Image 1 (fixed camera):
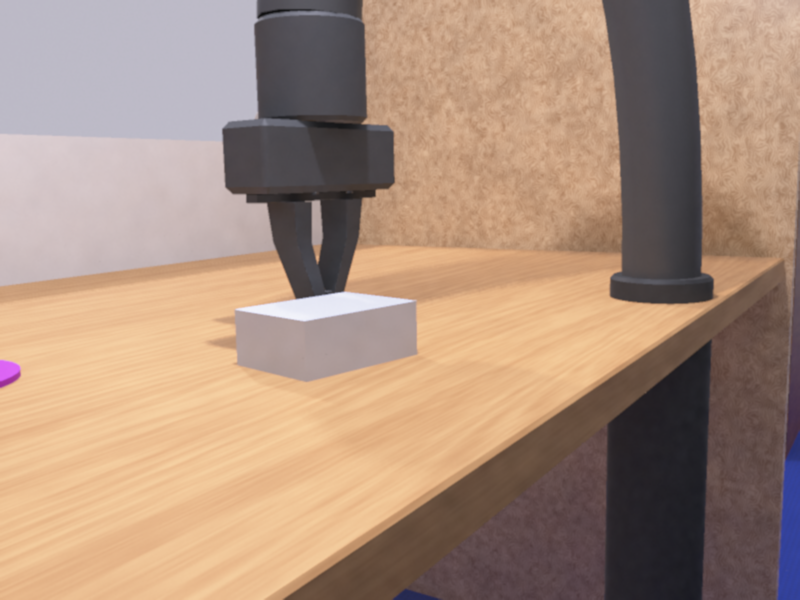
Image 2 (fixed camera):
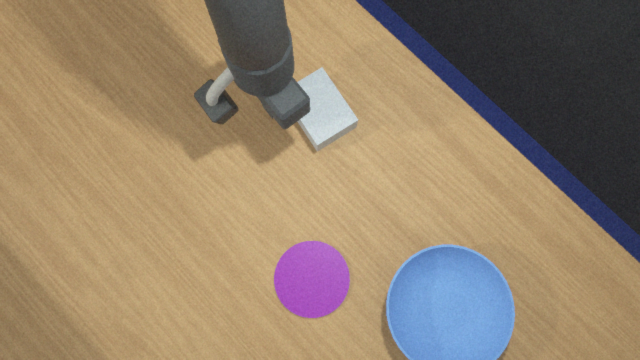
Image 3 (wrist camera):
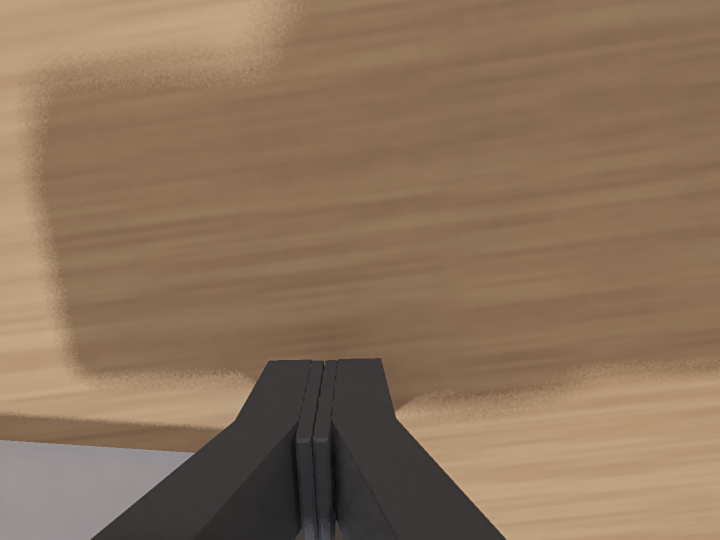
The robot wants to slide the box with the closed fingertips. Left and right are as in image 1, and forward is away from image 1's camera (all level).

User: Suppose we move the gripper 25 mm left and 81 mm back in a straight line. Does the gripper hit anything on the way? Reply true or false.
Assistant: true
